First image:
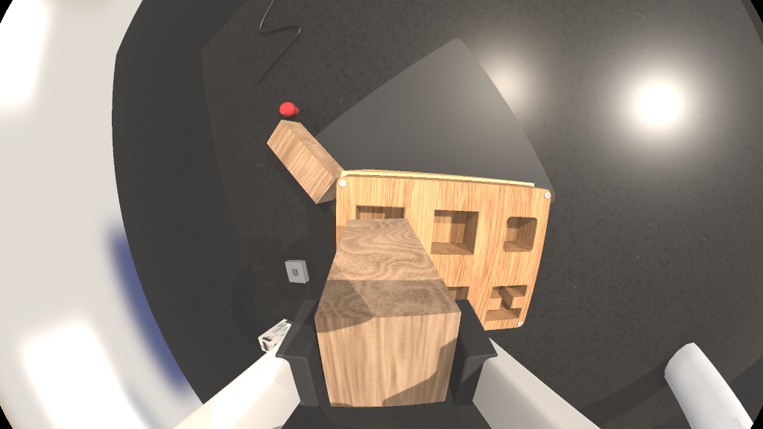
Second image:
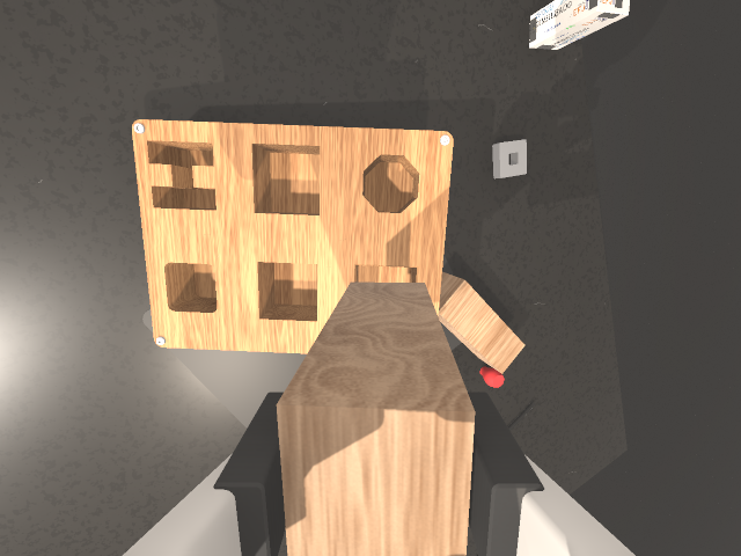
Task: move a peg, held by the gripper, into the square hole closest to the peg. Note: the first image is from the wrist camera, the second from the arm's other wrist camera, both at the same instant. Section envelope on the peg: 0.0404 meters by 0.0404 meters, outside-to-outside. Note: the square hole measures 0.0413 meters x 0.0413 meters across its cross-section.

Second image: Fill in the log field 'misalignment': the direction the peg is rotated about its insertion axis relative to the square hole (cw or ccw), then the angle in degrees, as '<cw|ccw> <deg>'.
ccw 3
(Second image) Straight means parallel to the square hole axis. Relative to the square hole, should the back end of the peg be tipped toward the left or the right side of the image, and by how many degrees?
Toward the right side, 3 degrees
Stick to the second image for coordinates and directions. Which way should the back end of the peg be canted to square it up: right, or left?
It should be canted right.
